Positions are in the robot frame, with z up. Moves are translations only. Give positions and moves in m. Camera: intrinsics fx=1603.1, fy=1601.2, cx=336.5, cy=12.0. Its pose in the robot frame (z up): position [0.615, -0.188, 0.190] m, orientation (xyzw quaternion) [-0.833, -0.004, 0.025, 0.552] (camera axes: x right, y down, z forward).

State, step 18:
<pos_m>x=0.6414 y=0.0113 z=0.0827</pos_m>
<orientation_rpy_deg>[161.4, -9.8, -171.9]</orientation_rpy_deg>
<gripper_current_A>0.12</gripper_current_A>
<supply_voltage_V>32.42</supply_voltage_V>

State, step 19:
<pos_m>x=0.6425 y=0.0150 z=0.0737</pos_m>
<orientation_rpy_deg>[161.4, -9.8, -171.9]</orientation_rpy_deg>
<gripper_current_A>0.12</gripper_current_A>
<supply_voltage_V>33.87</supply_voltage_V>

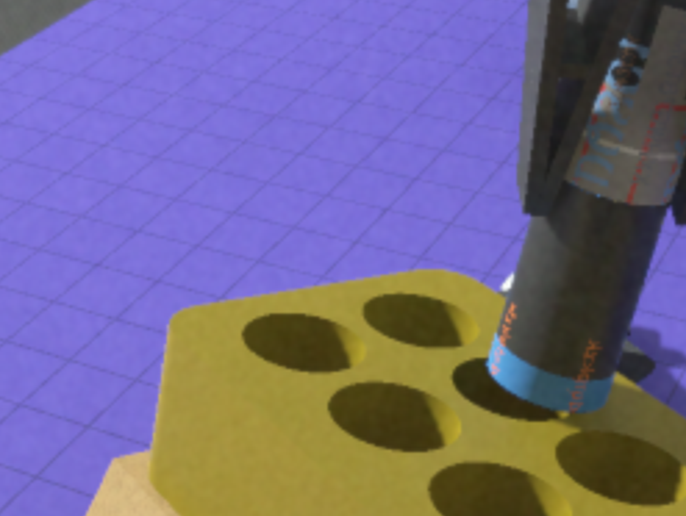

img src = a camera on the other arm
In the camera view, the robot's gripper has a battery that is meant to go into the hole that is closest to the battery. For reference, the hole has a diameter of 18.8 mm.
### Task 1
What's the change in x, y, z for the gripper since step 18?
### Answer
x=0.0011 y=0.0037 z=-0.0090
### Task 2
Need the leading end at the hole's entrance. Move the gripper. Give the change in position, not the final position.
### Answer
x=-0.0049 y=-0.0018 z=0.0003
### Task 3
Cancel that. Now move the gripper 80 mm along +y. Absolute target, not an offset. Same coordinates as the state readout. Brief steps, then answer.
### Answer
Now at x=0.6425 y=0.0150 z=0.0737
Move by x=0.0000 y=0.0800 z=0.0000
x: 0.6425 + 0.0000 = 0.6425
y: 0.0150 + 0.0800 = 0.0950
z: 0.0737 + 0.0000 = 0.0737
So: x=0.6425 y=0.0950 z=0.0737
